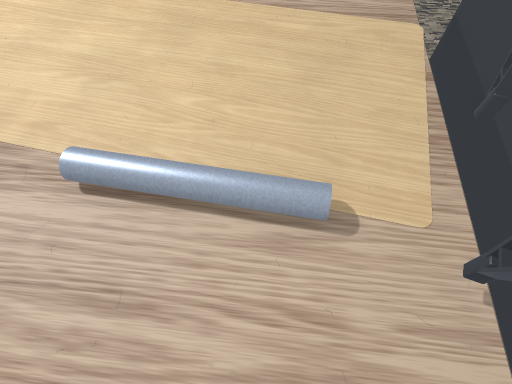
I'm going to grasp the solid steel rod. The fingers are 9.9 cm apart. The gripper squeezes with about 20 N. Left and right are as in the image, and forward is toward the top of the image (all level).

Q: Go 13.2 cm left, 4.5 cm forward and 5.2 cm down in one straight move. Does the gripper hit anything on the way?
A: Yes.
